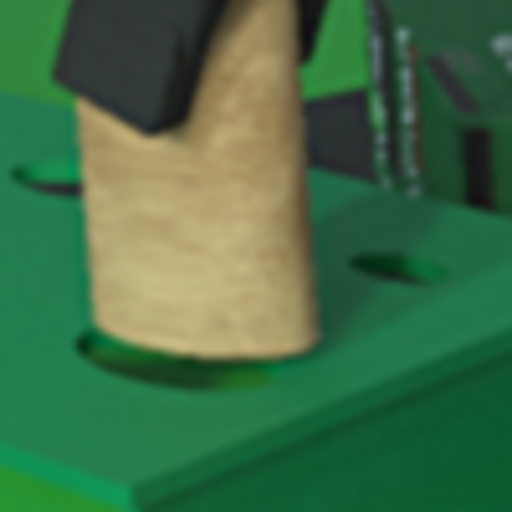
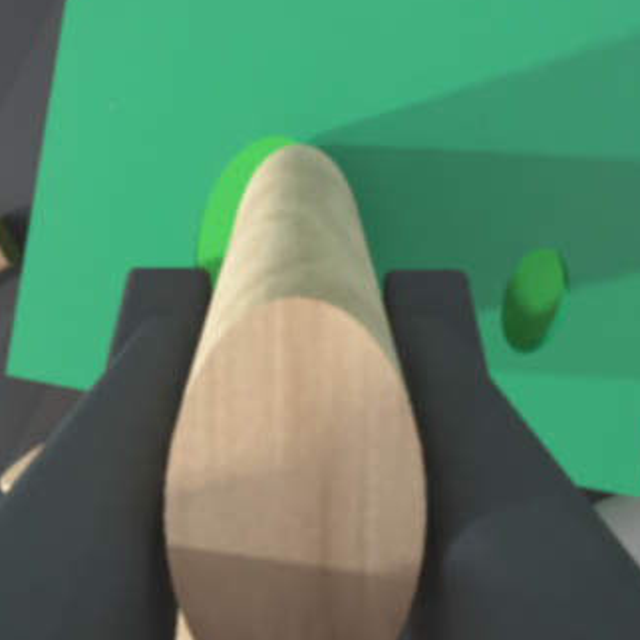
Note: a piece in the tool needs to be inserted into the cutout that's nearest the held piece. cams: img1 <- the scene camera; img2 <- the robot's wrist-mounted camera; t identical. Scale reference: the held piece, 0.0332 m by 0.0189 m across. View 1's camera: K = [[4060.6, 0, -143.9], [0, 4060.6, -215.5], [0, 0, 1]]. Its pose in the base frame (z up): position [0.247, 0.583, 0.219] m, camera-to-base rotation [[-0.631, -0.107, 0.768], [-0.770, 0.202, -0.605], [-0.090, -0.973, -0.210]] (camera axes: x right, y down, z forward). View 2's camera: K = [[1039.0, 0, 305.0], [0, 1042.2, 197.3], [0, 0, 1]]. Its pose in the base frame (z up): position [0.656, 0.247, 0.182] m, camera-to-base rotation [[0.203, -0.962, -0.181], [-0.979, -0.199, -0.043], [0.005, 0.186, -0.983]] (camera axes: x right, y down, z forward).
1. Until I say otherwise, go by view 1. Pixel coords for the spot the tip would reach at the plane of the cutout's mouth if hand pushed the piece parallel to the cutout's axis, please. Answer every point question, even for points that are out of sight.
[206, 344]
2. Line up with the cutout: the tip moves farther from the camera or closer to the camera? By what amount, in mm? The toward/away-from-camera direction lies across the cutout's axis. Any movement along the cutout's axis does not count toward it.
Closer, 4 mm
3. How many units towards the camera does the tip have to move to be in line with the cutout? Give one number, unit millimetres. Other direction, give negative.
4
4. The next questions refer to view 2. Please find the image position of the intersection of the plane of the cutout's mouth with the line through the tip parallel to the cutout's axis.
[297, 252]
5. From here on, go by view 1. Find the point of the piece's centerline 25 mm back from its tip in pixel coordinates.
[191, 144]
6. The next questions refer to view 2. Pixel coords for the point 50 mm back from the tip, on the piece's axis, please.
[296, 378]
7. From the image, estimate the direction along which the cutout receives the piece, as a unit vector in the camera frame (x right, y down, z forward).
[0.00, -0.19, 0.98]
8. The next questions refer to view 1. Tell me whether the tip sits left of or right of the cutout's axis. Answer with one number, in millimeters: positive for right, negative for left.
4
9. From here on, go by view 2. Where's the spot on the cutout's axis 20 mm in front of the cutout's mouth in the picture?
[256, 282]
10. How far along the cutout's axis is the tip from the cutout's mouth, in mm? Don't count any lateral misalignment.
2 mm
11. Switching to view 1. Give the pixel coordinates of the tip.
[205, 326]
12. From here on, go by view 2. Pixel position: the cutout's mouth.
[261, 246]
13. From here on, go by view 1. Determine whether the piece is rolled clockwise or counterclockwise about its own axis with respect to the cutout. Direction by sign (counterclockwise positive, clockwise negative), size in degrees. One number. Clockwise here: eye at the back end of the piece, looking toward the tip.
11
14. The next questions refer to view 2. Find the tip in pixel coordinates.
[297, 256]
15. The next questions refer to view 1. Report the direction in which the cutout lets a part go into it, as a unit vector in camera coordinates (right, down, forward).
[0.09, 0.97, 0.21]
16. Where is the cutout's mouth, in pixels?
[177, 356]
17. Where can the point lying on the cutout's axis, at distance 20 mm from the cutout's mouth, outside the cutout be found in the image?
[165, 210]
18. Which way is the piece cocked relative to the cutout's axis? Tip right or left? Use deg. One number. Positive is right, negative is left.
0
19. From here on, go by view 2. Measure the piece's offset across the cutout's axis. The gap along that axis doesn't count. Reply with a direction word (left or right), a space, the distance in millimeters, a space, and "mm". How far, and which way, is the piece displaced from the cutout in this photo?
right 5 mm
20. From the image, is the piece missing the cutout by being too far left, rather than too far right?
No
